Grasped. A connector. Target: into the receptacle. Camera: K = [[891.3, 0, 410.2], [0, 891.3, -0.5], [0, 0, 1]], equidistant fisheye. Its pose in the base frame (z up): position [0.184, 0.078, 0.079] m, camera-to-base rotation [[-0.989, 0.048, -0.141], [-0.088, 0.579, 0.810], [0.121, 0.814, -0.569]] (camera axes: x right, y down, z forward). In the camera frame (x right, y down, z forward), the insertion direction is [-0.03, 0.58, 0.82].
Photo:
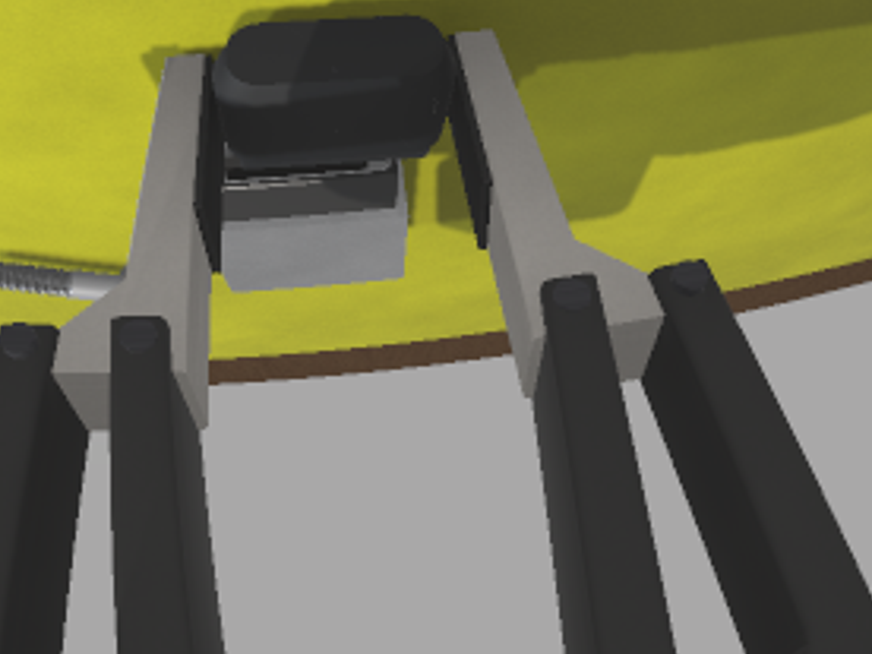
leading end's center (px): (333, 144)
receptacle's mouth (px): (294, 154)
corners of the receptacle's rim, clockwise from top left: (203, 140), (384, 126), (389, 167), (203, 182)
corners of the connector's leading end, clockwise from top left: (239, 129), (423, 118), (429, 157), (240, 170)
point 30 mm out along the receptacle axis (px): (278, 71)
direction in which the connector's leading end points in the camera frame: [-0.08, 0.58, 0.81]
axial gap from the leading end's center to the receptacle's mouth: 5.3 mm
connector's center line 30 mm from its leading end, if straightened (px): (325, 56)
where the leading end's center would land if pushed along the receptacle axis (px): (335, 156)

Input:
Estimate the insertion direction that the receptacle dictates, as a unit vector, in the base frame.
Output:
[-0.06, 1.00, 0.00]

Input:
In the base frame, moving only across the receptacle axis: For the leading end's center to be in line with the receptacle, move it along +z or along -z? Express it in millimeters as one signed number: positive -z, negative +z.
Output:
+1.1

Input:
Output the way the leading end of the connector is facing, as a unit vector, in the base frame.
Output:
[-0.01, 1.00, 0.00]

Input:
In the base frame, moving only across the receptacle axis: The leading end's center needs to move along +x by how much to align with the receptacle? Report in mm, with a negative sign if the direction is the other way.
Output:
+7.4

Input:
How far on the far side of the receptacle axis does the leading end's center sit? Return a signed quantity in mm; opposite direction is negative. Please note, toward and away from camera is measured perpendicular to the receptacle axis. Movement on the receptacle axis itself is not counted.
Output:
-1.6
